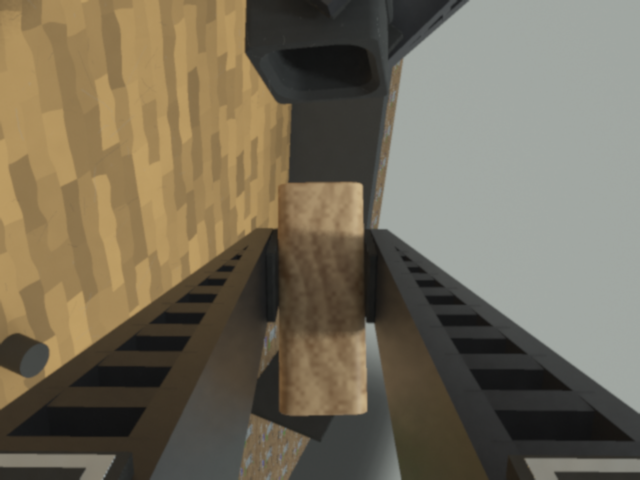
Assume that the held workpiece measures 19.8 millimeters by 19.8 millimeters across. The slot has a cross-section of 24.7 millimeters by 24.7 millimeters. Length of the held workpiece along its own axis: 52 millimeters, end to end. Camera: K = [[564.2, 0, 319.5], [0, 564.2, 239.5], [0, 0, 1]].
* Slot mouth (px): (321, 75)
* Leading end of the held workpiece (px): (320, 189)
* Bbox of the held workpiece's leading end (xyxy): [276, 181, 363, 196]
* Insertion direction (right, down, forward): [0.01, -0.98, 0.18]
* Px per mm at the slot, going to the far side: 1.8
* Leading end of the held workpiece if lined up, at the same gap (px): (320, 190)
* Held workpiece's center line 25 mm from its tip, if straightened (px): (319, 291)
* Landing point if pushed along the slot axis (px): (321, 74)
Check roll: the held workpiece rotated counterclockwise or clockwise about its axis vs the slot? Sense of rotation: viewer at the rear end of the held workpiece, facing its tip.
Clockwise
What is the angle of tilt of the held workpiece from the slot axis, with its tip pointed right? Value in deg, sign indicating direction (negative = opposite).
-1
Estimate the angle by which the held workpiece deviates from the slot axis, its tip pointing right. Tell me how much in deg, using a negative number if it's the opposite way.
-1
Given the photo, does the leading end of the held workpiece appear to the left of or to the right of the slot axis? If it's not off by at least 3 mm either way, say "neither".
neither
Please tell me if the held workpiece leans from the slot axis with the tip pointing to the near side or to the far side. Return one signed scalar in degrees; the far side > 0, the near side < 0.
-6
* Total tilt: 6°
